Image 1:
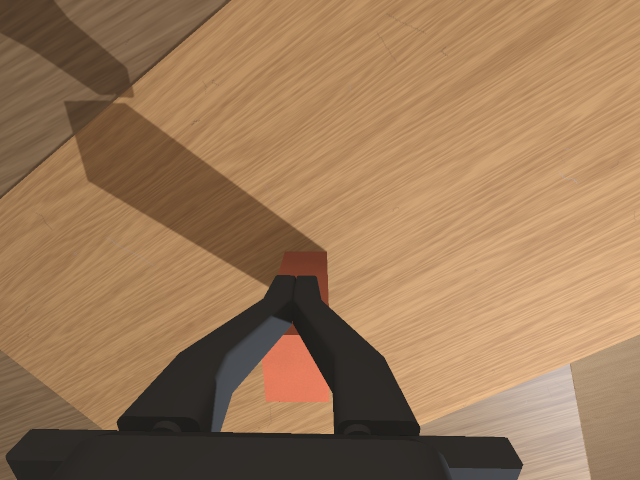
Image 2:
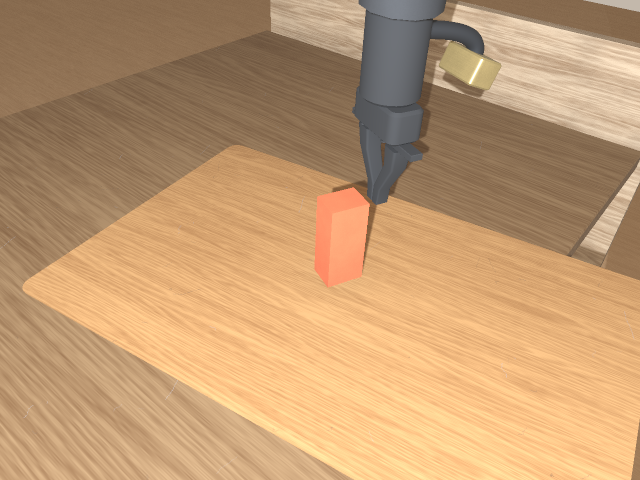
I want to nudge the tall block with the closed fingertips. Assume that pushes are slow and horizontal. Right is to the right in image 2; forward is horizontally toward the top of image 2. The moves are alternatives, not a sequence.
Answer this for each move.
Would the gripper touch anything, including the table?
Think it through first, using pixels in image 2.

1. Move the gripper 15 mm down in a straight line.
Path of the gripper's tip: (377, 198) to (375, 212)
Height above the table: 80 mm to 64 mm
Nothing is in the way.
Answer: No

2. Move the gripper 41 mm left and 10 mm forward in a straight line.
Path of the gripper's tip: (377, 198) to (332, 191)
Height above the table: 80 mm to 80 mm
After 15 mm, a finger hits the tall block at (361, 195).
Answer: Yes

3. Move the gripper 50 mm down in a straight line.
Path of the gripper's tip: (377, 198) to (371, 241)
Height above the table: 80 mm to 29 mm
Nothing is in the way.
Answer: No
